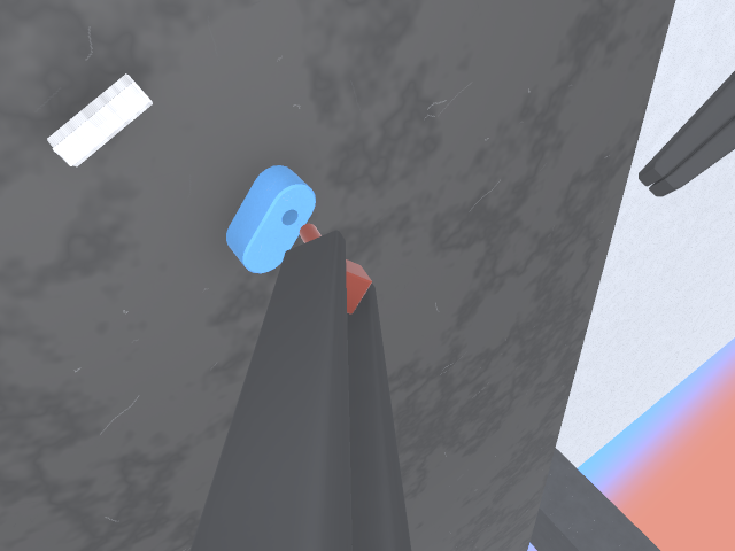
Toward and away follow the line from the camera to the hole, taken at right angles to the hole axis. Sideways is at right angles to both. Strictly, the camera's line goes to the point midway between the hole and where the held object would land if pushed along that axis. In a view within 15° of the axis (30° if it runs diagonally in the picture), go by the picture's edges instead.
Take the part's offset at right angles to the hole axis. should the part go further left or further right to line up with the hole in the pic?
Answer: further left
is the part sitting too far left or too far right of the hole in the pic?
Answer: too far right
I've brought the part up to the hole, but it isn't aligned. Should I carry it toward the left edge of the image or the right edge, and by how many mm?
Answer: The left edge, 1.0 mm
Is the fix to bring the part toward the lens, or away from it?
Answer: Toward the lens, 0.9 mm.
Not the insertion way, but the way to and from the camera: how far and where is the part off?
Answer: 0.9 mm too far from the camera
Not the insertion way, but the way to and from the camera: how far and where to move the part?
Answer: 0.9 mm closer to the camera
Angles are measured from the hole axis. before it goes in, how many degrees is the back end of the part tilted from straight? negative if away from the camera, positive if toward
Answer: +18°
